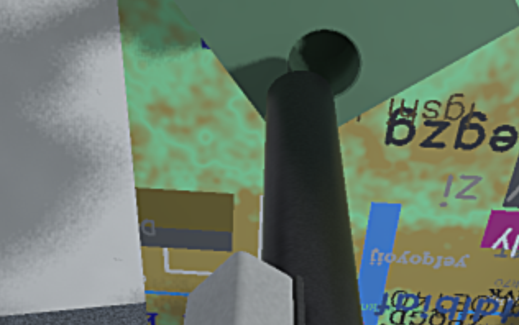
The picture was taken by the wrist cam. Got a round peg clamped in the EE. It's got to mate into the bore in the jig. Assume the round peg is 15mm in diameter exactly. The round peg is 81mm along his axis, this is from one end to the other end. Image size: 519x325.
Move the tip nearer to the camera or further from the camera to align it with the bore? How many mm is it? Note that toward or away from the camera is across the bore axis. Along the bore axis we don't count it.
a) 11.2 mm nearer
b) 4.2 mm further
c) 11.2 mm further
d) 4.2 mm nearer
d
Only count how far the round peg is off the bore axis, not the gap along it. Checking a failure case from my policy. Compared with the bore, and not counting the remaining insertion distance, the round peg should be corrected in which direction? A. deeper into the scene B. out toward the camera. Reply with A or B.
B
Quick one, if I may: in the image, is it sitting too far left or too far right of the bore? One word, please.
left
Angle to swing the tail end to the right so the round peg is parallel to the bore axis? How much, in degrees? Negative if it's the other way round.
-1.5
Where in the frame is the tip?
(300, 100)
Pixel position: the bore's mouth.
(323, 65)
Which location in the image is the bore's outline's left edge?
(287, 67)
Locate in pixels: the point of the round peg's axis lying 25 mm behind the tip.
(303, 169)
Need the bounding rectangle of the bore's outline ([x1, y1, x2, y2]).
[287, 30, 359, 98]
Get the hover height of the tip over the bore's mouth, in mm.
9.1
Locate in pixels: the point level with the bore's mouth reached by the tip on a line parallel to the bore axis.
(300, 83)
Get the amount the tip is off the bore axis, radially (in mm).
6.9
